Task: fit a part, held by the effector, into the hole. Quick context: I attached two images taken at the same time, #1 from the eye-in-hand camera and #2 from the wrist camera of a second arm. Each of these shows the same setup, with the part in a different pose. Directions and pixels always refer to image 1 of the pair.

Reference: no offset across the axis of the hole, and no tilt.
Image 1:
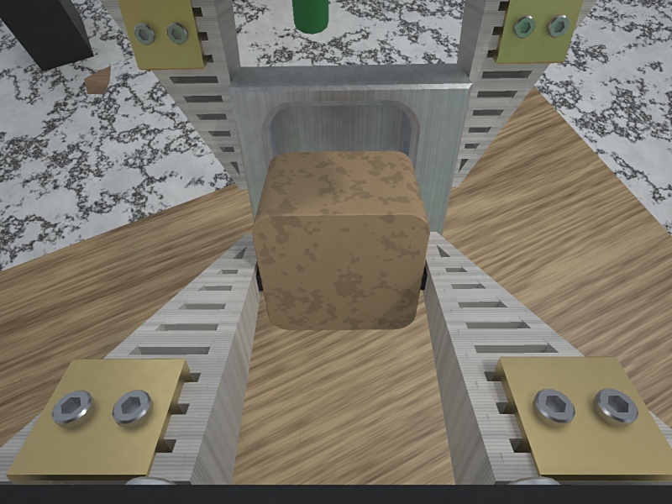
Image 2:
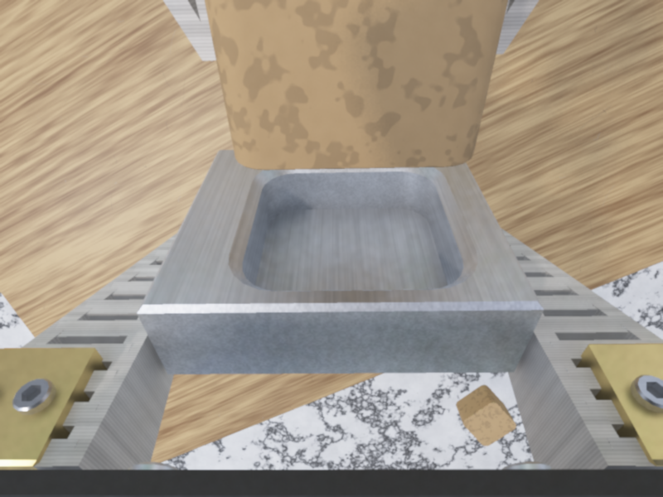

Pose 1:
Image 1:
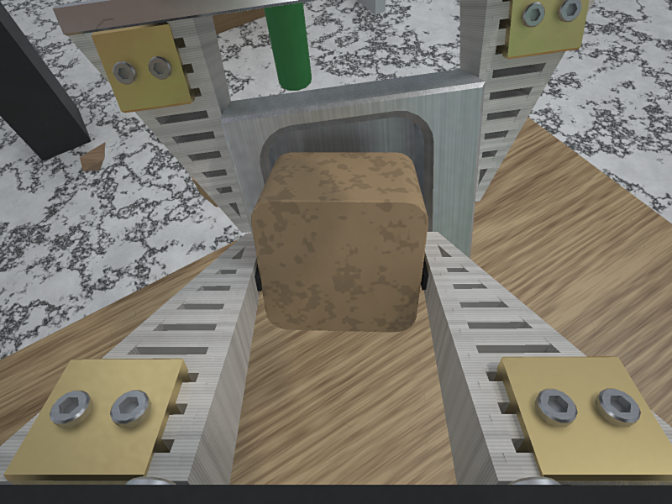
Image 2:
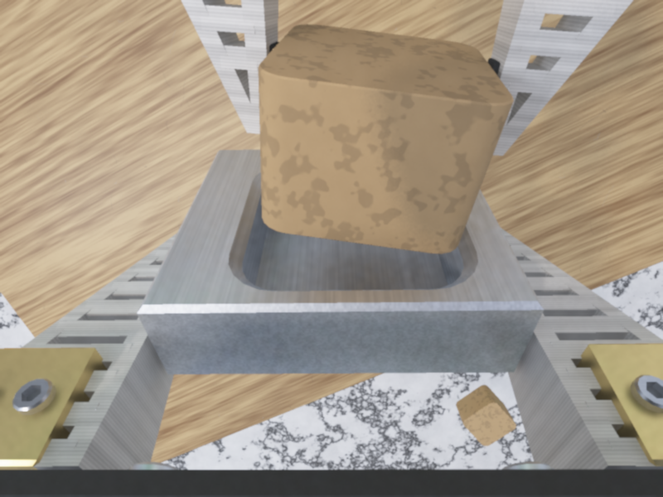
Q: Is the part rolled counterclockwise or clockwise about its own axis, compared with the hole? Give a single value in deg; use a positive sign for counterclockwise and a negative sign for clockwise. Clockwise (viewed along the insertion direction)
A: -5.6
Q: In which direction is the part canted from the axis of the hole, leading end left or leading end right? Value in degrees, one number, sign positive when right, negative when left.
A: 6.5
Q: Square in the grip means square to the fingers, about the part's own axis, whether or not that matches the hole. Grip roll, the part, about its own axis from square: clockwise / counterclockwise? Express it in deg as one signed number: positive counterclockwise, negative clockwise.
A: 0.2
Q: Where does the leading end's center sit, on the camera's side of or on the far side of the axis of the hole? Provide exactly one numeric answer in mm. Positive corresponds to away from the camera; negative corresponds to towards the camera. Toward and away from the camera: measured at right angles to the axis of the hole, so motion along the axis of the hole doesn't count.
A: 2.0
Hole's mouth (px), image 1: (351, 200)

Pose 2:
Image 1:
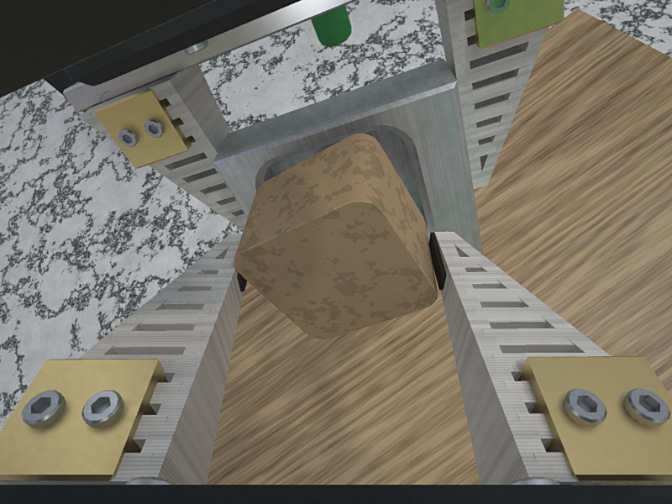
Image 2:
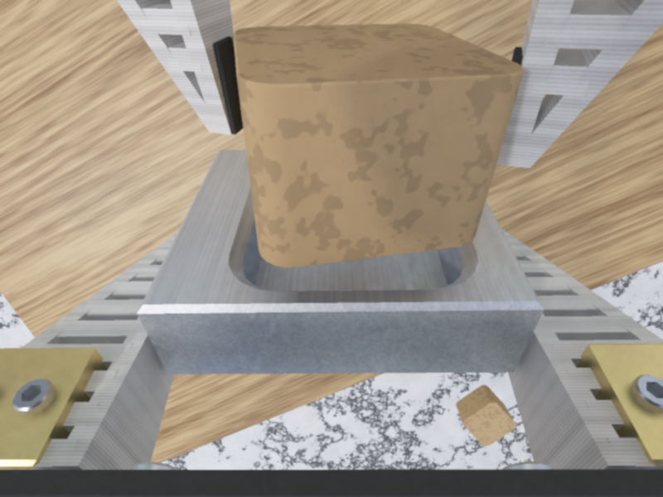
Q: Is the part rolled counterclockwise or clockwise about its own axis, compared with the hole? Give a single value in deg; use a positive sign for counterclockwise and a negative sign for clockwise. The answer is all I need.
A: 12.4
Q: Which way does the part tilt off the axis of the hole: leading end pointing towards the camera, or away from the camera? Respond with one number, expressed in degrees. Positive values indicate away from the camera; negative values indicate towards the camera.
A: -2.5
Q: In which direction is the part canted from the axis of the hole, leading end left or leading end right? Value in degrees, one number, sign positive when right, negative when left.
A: 1.4
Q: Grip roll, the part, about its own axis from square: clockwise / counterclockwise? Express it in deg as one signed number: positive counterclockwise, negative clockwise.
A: 30.9
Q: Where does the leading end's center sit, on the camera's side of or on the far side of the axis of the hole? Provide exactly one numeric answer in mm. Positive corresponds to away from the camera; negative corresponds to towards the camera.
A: -4.9
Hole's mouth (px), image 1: (348, 211)
